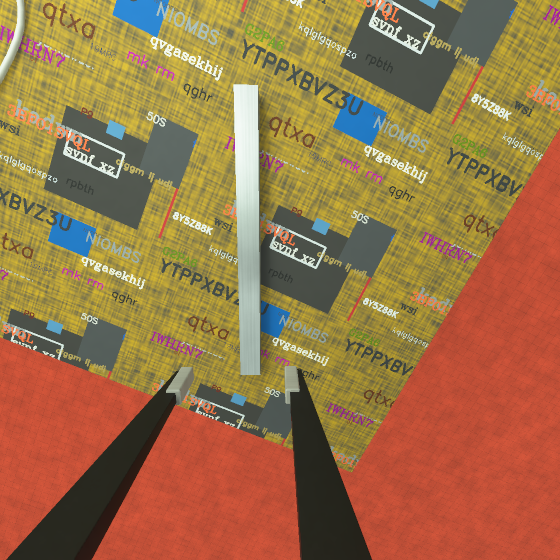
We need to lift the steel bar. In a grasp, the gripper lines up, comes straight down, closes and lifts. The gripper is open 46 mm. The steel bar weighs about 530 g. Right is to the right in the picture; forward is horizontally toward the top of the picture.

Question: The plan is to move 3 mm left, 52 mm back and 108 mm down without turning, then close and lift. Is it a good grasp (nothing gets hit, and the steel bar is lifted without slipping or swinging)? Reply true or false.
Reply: false
